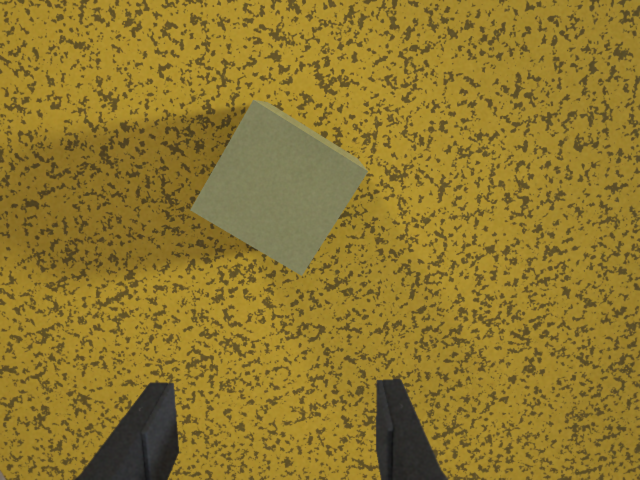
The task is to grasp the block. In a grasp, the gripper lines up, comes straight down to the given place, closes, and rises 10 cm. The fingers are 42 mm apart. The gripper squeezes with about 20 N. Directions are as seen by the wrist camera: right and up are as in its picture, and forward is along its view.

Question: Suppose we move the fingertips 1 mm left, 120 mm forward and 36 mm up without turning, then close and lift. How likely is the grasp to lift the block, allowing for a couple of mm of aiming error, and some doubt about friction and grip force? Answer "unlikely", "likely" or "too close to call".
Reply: unlikely

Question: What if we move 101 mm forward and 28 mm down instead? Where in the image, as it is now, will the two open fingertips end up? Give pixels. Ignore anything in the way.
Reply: (242, 407) and (350, 406)

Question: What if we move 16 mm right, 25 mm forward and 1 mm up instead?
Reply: (265, 383) and (430, 381)

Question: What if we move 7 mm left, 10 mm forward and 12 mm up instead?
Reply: (155, 350) and (339, 347)
